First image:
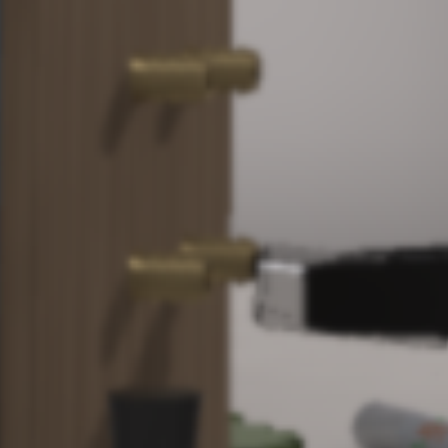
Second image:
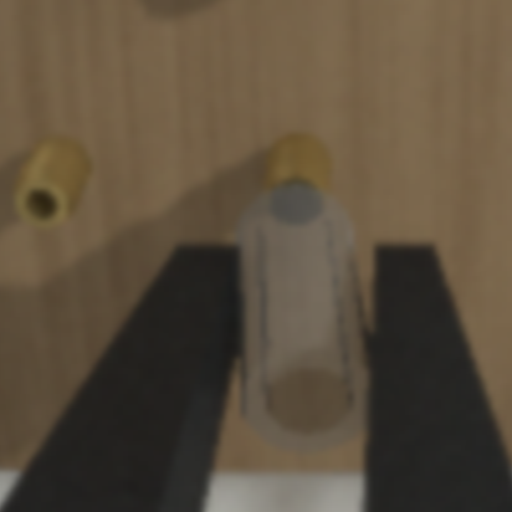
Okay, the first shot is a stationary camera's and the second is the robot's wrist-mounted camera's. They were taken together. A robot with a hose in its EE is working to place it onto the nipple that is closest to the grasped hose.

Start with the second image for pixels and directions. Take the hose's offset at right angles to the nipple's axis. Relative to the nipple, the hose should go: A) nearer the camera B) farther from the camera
A

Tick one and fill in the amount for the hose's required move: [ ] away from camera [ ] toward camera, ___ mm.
Toward camera, 3.8 mm

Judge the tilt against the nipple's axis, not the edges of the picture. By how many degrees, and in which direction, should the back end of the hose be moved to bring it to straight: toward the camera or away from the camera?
5°, toward the camera

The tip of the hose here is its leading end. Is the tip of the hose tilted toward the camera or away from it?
toward

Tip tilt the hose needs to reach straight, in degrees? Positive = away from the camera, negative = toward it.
+5°

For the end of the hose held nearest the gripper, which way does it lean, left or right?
right

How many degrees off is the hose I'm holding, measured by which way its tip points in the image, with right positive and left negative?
-5°
